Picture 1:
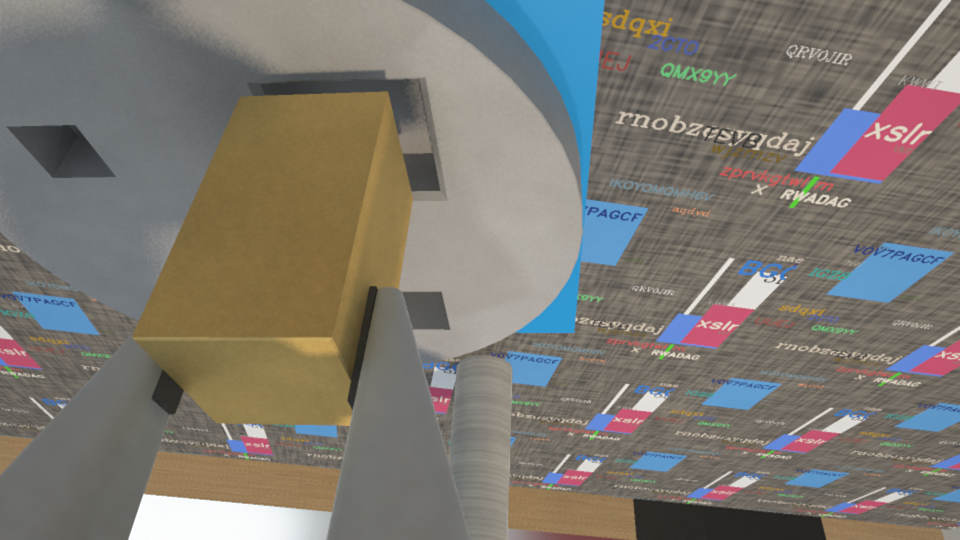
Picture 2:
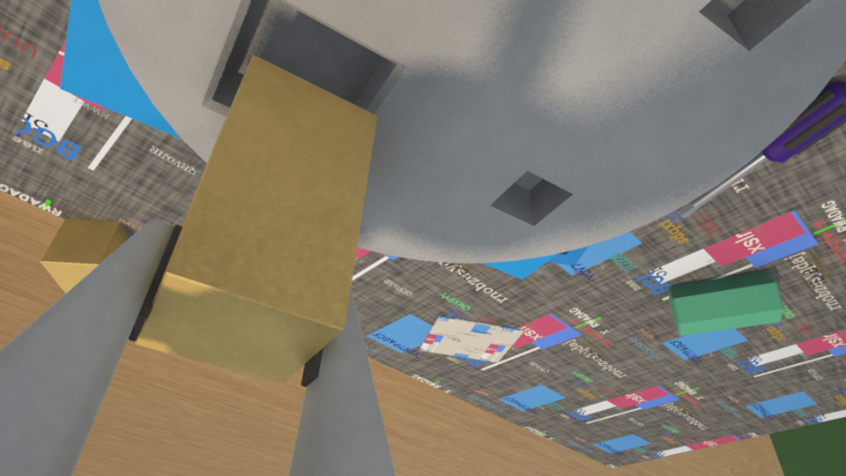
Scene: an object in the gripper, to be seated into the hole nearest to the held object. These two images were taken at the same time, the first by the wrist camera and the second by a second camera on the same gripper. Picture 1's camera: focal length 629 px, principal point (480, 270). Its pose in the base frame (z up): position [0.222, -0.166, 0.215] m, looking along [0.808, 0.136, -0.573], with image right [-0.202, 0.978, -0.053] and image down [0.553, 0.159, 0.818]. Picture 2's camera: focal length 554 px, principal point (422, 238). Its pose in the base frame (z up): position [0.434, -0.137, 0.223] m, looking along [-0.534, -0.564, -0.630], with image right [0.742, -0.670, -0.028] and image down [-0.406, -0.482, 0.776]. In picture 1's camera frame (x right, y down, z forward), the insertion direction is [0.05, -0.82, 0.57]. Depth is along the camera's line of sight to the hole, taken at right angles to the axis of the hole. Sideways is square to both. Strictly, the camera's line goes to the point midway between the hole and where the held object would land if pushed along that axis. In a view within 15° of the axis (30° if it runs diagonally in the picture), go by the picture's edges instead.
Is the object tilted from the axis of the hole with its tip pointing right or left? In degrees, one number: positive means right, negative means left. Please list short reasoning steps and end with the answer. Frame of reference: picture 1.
Tip at (333, 150)
50 mm back along its center line: (284, 322)
If it were straight, that would be at (287, 327)
The difference has a component of 3.2 px left
At about 5.21 px/mm, that's 3.2 / 5.21 = 0.6 mm
Its tail end leans asin(0.6 / 50) = 1° that way, so its tip points right
Answer: +1
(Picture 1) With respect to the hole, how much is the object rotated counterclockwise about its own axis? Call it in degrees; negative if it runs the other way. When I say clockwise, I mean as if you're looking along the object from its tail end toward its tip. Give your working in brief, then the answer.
Across its tip, its midline runs from (266, 152) to (401, 148)
Matched to the hole, that would run from (266, 152) to (401, 149)
So it's rolled about 0°
Answer: 0
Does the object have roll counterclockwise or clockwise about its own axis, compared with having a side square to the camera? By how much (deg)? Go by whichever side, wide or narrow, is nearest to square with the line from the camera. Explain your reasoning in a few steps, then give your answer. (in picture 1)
Across its tip, its midline runs from (266, 152) to (401, 148)
Square to the camera, that would run from (262, 128) to (400, 171)
So it's rolled about 26° counterclockwise
Answer: counterclockwise, 26°
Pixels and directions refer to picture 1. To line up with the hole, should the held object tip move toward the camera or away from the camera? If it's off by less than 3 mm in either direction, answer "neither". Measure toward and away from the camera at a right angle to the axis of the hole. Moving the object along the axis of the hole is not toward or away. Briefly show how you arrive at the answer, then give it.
Picture 1: tip at (333, 150), hole at (356, 147)
Picture 2: tip at (294, 128), hole at (300, 87)
Let g be the gap along the axis, d the offset away from picture 1's camera, and s the offset to the right in picture 1
s ≈ -5.3 mm
In picture 1 it looks 2.3 mm out along the axis: 0.72 g + 0.7 d + 0.02 s = 2.3
In picture 2 it looks 11.1 mm out along the axis: 0.62 g - 0.65 d - 0.44 s = 11.1
Solving: g = 8.5 mm, d = -5.3 mm
Answer: away
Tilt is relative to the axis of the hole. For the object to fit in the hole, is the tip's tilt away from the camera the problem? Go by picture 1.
Yes
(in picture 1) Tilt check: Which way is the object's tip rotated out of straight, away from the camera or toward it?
The tip is rotated 2° away from the camera.
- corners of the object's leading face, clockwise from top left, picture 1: (240, 95), (388, 90), (413, 197), (288, 200)
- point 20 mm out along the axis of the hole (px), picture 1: (343, 204)
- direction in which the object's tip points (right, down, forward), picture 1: [0.05, -0.79, 0.60]
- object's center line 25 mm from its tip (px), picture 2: (274, 195)
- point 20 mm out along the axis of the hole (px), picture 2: (286, 134)
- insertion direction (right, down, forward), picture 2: [0.03, -0.78, 0.63]
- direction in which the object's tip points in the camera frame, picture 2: [0.05, -0.79, 0.60]
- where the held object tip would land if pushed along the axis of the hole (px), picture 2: (299, 108)
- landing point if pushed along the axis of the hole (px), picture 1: (339, 126)
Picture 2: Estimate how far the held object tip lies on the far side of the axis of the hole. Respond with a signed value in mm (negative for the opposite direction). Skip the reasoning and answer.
+7.4
